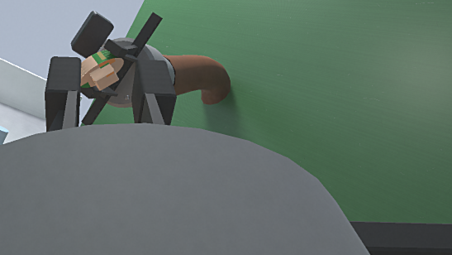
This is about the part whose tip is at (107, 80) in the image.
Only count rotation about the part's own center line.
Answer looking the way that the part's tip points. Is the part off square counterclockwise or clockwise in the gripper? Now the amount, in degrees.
Counterclockwise, 30.4 deg
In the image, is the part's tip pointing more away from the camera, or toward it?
Toward
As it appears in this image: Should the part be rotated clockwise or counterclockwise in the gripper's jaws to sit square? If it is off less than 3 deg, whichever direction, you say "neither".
Counterclockwise
